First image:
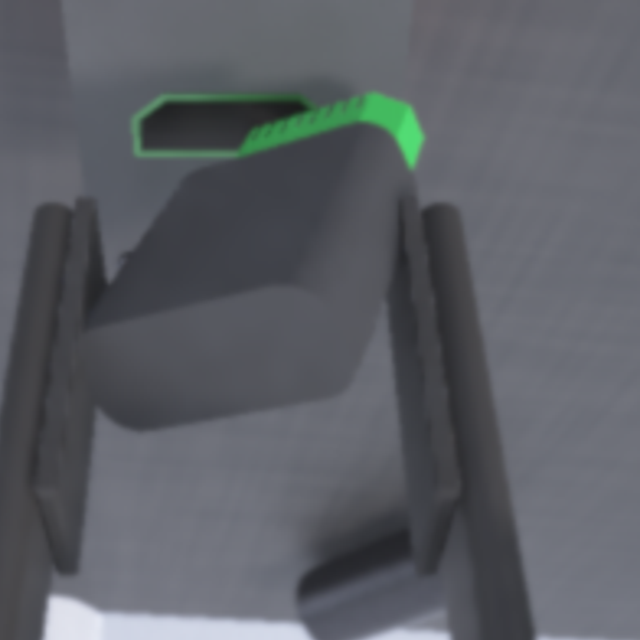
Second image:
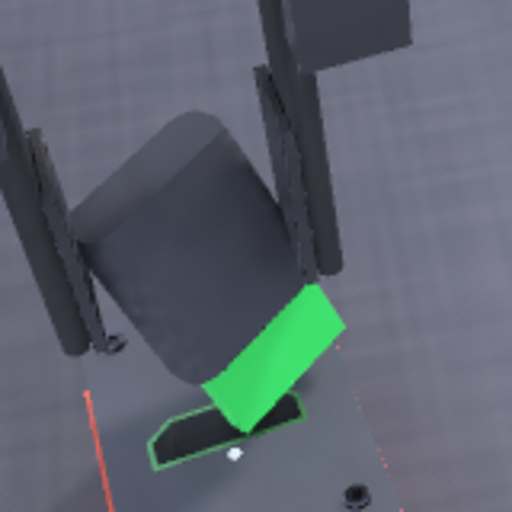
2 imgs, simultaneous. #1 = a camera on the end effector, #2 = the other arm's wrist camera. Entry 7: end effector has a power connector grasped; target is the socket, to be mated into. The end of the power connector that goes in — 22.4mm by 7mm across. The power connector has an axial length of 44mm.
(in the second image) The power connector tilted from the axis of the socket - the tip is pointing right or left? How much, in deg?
17° right
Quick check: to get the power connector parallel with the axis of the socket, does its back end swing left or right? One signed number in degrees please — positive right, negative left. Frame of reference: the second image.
17
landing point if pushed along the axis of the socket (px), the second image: (289, 393)
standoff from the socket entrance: 4.9 mm
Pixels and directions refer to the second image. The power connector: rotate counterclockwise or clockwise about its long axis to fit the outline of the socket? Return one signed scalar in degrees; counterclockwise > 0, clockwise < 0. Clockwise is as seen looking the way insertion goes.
-27
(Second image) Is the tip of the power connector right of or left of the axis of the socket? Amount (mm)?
10.6 mm right
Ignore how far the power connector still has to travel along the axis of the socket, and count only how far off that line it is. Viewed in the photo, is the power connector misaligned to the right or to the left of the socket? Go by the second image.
Right
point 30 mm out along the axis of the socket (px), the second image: (188, 287)
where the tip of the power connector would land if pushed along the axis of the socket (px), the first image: (321, 114)
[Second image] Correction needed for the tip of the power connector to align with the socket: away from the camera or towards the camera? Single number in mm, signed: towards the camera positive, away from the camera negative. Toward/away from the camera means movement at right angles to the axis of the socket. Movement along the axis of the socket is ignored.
2.3
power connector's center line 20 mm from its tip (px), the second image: (224, 288)
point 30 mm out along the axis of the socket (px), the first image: (229, 292)
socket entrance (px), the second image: (225, 423)
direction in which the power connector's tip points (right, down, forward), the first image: [0.28, -0.52, 0.80]
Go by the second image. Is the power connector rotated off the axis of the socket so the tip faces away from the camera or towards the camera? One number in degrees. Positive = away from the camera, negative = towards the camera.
-6
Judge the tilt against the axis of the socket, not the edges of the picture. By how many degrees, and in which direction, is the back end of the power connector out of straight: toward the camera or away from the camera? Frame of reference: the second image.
6°, away from the camera
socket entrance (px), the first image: (232, 125)
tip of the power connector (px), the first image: (323, 136)
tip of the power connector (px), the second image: (284, 372)
